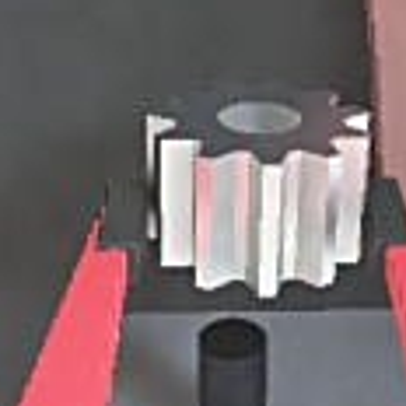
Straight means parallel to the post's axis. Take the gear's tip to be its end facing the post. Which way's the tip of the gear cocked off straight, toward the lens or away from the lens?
Toward

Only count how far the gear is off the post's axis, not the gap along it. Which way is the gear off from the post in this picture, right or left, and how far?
Right, 4 mm
